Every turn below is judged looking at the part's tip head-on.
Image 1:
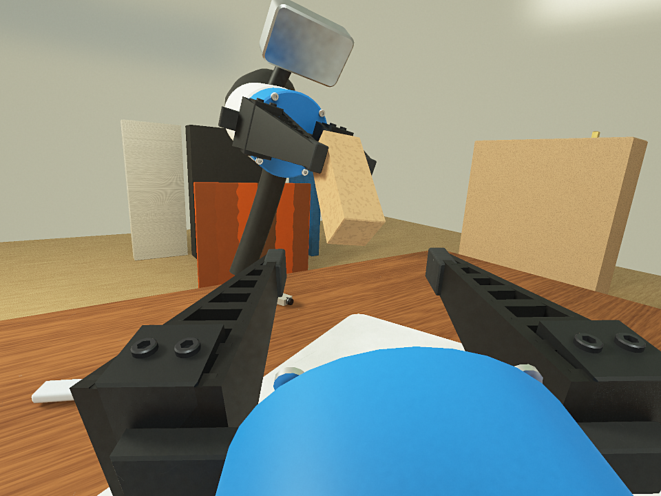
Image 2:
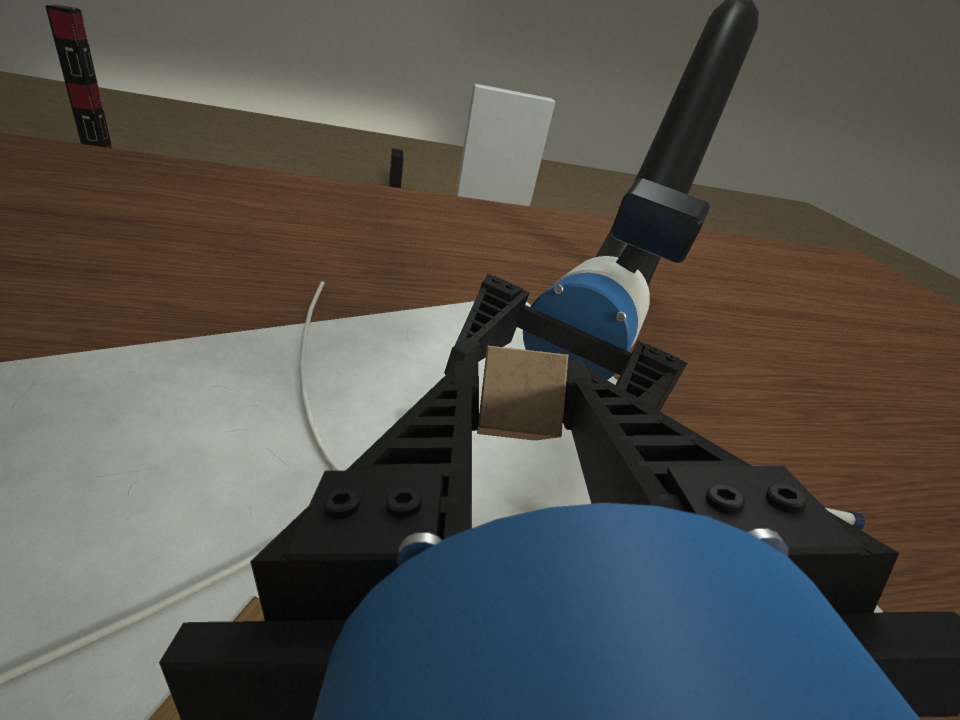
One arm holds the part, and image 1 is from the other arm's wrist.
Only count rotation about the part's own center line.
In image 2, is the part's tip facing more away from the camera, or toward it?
away

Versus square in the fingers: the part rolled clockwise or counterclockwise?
counterclockwise
